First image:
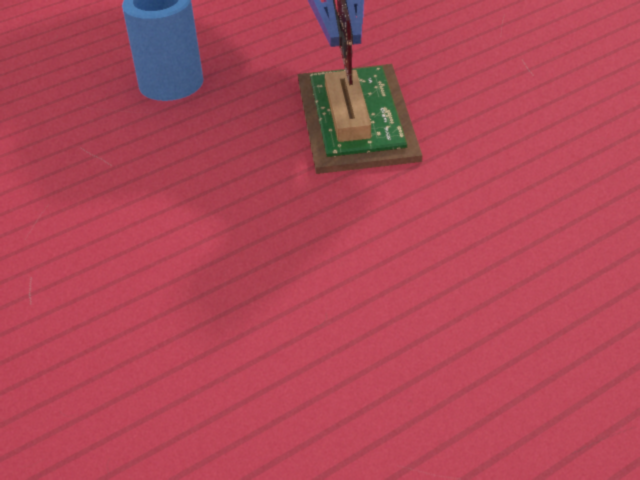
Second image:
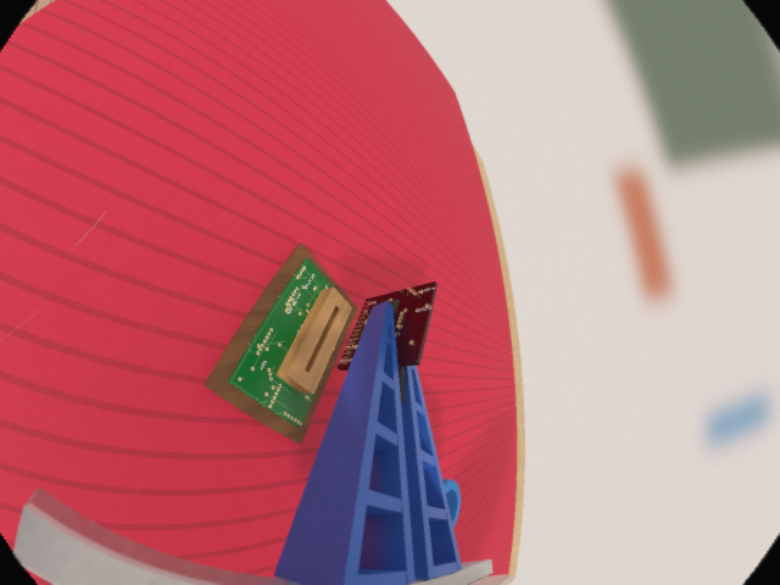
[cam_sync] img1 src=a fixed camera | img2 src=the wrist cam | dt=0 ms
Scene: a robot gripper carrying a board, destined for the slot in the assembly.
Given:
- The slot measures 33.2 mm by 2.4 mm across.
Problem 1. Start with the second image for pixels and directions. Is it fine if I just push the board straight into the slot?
Yes. It's lined up and straight, so push it straight in.
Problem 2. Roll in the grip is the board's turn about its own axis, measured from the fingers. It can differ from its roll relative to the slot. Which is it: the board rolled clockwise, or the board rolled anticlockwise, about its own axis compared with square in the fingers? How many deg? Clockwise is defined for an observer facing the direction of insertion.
0 deg
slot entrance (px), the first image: (347, 98)
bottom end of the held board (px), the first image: (345, 65)
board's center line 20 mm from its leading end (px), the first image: (344, 25)
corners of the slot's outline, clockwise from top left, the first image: (339, 78), (344, 78), (355, 118), (349, 119)
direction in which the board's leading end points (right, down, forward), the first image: [0.05, 0.75, 0.66]
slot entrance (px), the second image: (323, 337)
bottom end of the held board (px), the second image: (353, 332)
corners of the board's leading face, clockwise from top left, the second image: (365, 299), (367, 301), (339, 370), (336, 368)
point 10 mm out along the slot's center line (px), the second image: (340, 334)
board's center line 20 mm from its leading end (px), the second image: (398, 324)
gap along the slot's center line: 17.0 mm
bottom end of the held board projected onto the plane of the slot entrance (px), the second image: (323, 337)
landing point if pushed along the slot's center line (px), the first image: (347, 98)
